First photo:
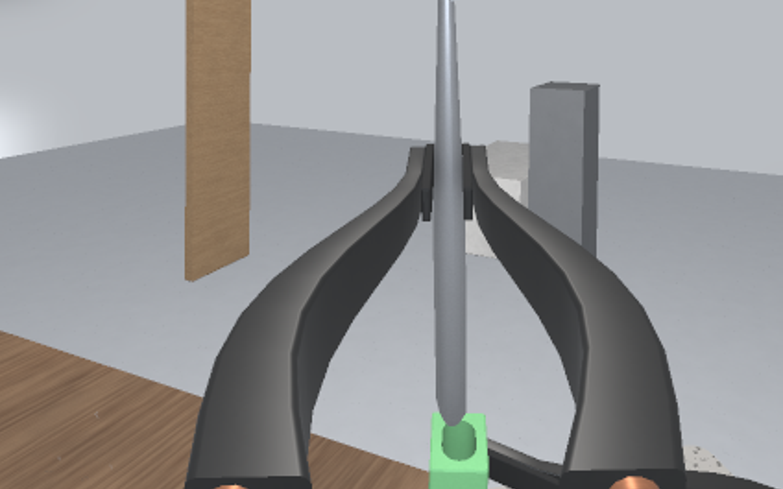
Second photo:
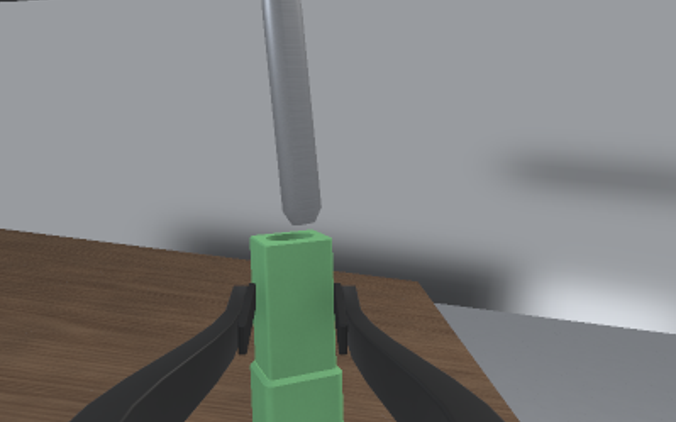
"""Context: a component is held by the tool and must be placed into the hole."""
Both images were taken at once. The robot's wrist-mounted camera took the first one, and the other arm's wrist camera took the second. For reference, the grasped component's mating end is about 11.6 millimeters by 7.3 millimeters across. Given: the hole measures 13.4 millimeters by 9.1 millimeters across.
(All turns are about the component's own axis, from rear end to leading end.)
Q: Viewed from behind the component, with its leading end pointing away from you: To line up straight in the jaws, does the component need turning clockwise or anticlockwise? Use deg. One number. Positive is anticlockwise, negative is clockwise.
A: -13
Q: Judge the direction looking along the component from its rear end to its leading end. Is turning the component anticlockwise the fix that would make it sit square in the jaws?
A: No
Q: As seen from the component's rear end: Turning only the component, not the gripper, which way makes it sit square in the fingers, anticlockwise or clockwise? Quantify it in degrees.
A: Clockwise, 13°
